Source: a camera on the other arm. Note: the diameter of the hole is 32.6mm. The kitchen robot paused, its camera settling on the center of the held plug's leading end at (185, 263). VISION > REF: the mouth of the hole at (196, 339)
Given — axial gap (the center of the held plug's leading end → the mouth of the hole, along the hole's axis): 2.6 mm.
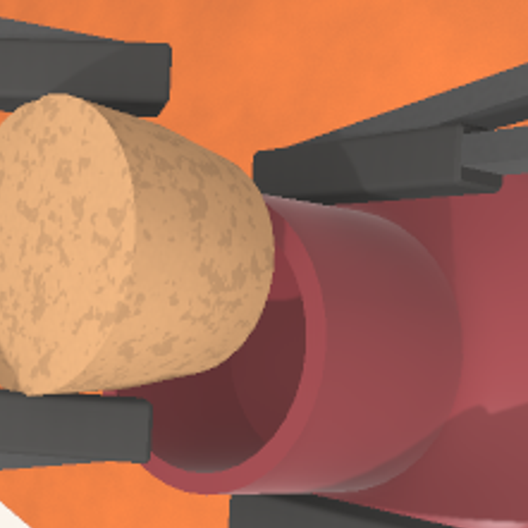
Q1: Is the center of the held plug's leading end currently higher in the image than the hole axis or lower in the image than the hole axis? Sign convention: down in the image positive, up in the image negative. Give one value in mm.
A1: -9.2

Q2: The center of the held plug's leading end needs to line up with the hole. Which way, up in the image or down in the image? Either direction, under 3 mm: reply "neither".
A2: down

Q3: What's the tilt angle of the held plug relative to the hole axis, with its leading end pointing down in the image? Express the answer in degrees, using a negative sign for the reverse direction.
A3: 0
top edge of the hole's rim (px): (210, 208)
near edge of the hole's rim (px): (305, 355)
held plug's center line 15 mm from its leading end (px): (89, 251)
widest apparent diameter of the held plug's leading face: 222 px
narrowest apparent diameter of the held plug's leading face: 159 px
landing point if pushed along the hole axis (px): (200, 265)
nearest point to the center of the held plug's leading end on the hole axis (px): (181, 338)
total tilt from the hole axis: 0°
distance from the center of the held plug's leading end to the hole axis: 9.2 mm
